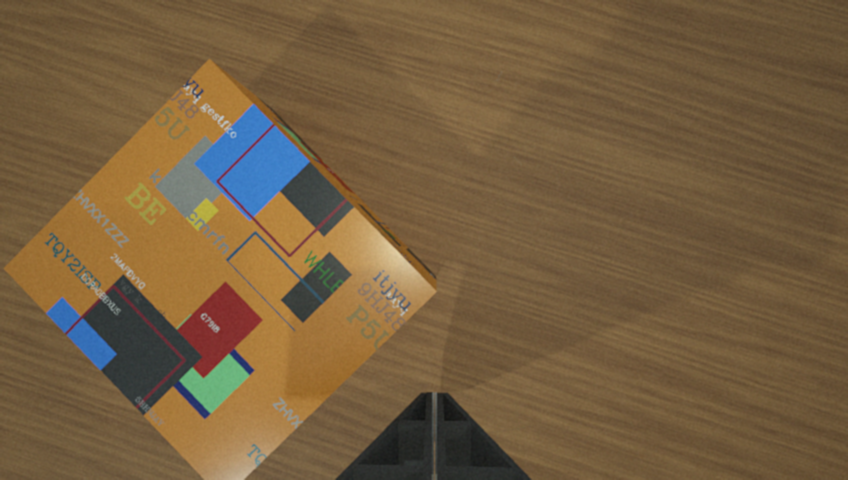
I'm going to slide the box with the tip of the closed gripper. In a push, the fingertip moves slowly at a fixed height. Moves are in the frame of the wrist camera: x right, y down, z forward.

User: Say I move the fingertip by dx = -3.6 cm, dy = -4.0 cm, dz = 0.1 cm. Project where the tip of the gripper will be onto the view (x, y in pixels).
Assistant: (319, 281)

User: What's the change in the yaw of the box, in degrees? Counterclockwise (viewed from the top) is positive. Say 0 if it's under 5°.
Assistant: 7

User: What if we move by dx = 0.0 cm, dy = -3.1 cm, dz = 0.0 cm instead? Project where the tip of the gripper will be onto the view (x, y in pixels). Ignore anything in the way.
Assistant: (434, 311)

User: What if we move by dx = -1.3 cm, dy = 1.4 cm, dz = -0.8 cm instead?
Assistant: (391, 470)

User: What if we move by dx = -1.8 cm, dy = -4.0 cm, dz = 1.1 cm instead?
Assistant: (380, 278)
